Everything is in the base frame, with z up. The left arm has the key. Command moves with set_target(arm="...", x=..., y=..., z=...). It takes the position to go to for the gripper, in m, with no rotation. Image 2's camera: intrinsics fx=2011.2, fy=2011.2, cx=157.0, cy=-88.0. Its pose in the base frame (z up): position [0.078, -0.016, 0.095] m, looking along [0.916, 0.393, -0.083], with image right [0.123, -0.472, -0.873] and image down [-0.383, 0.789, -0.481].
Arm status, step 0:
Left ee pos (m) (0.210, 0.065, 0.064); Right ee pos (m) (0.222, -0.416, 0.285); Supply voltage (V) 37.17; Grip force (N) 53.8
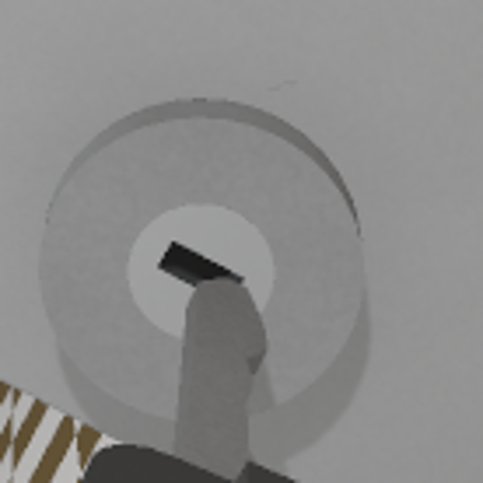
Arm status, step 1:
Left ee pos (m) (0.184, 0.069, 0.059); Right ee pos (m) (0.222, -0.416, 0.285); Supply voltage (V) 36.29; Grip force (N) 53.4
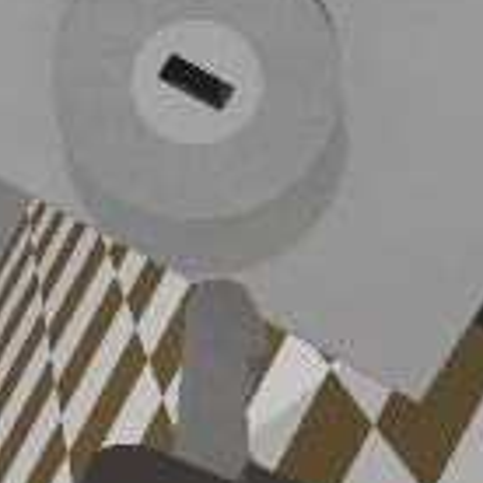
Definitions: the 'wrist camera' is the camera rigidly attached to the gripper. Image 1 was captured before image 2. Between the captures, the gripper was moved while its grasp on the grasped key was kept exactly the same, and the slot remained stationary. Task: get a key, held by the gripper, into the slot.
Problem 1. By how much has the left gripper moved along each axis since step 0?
(-0.026, 0.004, -0.005)
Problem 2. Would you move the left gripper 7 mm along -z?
set_target(arm="left", x=0.184, y=0.069, z=0.052)
